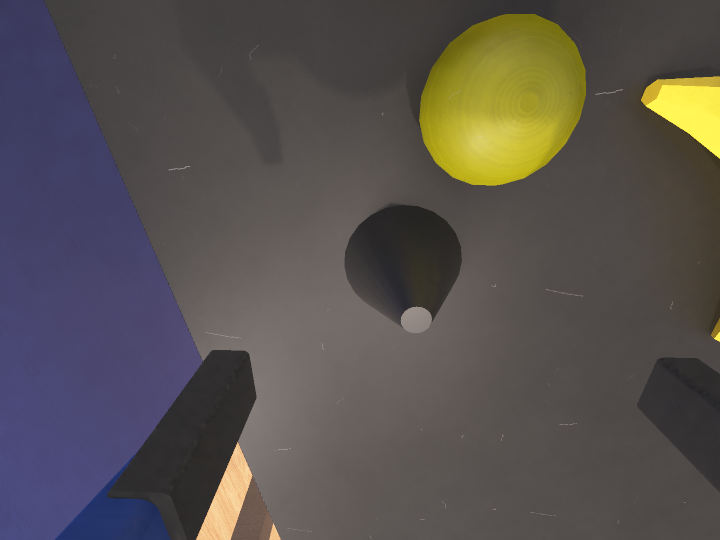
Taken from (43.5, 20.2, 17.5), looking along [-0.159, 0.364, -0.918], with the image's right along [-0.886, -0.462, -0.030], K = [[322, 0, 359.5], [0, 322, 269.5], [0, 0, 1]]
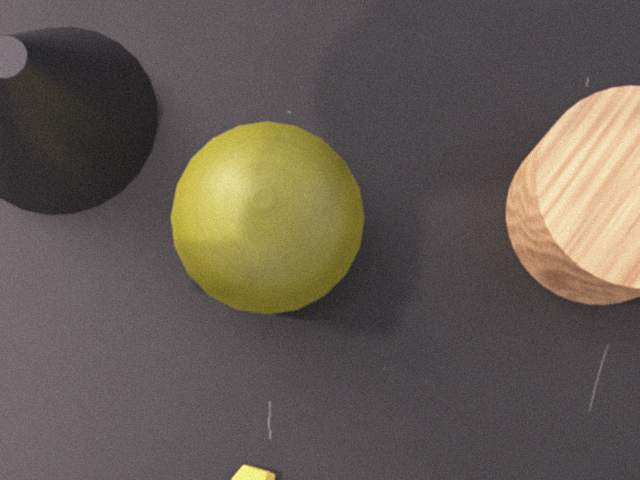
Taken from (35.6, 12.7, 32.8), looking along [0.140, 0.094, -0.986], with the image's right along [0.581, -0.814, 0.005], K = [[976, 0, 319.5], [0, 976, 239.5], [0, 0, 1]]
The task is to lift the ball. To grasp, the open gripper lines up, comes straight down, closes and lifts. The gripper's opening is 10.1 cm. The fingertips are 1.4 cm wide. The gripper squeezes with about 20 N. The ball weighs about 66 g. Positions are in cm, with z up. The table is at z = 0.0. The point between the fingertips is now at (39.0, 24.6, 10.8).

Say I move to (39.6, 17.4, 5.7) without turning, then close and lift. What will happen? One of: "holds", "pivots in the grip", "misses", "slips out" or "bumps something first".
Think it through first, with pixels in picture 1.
Open fingertips: (362, 105) and (679, 104)
Their height above the table: 5.7 cm
Way in: clear.
The fingers overlap it by 0.3 cm from their tips.
They meet a corner or a slope.
That's too steep for friction to hold.
Answer: slips out
